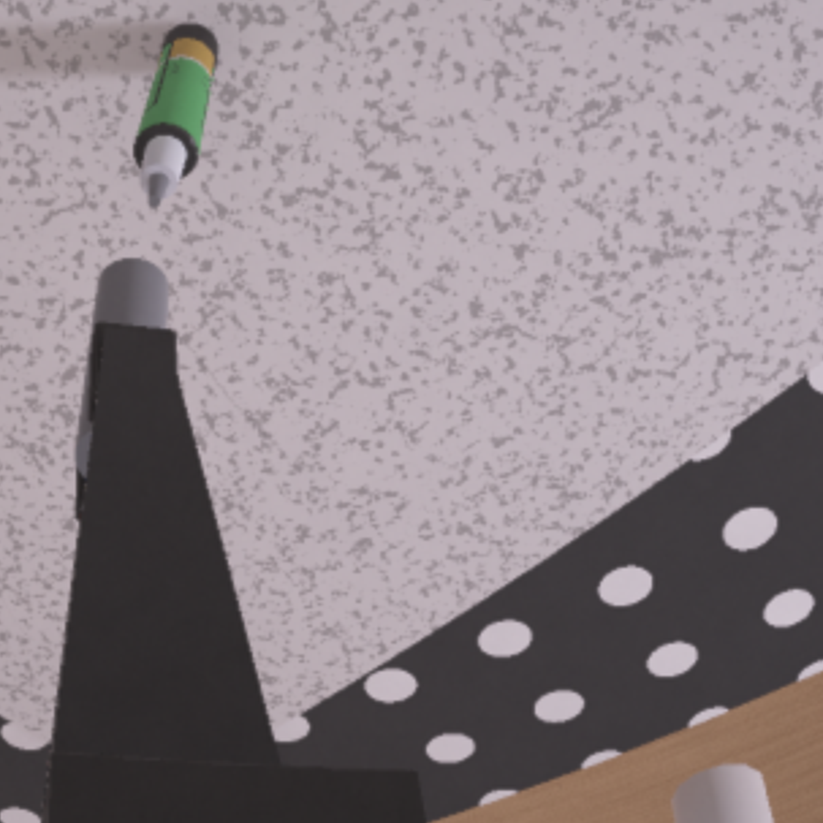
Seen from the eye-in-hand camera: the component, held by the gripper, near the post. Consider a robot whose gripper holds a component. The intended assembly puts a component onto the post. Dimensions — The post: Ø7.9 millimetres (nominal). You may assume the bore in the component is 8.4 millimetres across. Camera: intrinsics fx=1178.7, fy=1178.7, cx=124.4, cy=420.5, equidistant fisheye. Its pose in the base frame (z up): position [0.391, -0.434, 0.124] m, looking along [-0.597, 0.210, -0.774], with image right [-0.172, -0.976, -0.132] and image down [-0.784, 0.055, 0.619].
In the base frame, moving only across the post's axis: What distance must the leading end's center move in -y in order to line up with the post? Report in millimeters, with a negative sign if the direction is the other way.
+0.1
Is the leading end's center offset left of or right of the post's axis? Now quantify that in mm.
Left, 0.1 mm
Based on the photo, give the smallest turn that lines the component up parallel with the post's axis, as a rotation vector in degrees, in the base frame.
[-4, 3, 0]
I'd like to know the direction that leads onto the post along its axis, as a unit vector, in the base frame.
[0.00, 0.00, -1.00]
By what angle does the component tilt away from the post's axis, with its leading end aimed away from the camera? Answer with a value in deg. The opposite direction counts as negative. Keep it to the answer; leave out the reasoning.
-1.0
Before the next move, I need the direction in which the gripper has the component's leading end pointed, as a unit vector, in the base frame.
[0.04, 0.07, -1.00]
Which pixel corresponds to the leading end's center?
(133, 286)
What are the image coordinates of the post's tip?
(153, 201)
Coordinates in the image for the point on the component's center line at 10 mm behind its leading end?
(129, 323)
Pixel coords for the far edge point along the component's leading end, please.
(126, 315)
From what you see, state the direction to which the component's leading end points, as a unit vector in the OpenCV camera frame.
[0.06, -0.65, 0.76]
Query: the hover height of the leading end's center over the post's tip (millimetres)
29.0 mm
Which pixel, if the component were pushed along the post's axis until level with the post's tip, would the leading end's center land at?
(153, 201)
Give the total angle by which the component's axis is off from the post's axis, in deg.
4.7°
